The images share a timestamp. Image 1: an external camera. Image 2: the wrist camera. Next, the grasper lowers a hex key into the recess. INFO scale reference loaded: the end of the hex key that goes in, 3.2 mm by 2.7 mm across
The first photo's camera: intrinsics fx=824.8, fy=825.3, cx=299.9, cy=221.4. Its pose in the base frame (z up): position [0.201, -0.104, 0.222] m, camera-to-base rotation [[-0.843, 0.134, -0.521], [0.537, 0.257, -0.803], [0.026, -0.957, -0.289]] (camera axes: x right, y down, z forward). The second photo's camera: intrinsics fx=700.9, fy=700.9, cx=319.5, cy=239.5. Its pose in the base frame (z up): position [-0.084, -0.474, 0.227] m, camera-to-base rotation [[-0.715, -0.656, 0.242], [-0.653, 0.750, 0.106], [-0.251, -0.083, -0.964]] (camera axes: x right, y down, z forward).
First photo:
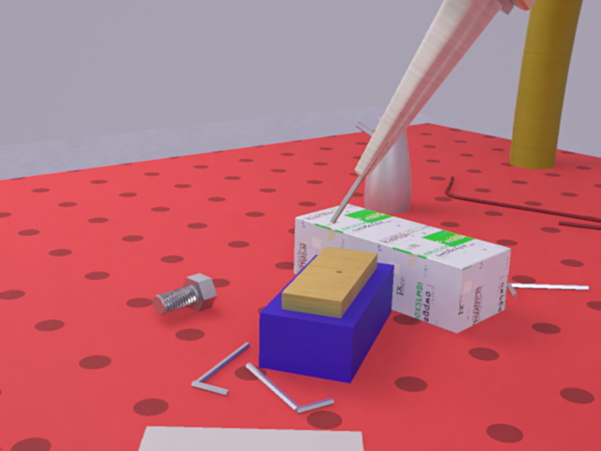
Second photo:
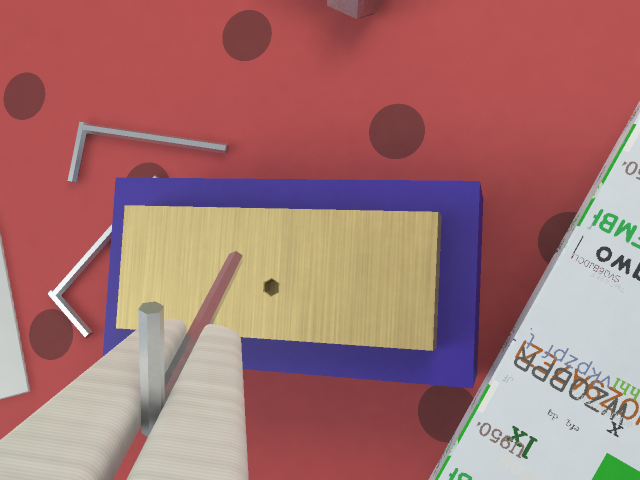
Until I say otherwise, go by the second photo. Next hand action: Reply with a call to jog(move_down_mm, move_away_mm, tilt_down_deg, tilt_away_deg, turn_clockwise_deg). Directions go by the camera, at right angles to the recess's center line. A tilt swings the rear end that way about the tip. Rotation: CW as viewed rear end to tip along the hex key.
jog(5.6, 0.9, -28, 11, -7)
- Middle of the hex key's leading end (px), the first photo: [332, 222]
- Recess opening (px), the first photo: [339, 271]
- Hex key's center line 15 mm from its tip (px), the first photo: [347, 199]
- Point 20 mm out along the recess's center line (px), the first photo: [341, 236]
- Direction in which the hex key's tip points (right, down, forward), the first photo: [-0.52, 0.81, 0.27]
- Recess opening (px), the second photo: [271, 287]
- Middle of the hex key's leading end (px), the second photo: [236, 257]
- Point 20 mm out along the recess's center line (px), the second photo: [240, 285]
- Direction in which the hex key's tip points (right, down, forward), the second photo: [0.11, -0.41, 0.90]
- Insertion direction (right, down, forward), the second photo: [0.25, 0.08, 0.96]
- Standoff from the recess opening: 26.6 mm
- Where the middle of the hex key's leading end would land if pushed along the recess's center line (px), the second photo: [277, 264]
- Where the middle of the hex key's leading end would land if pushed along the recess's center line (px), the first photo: [330, 269]
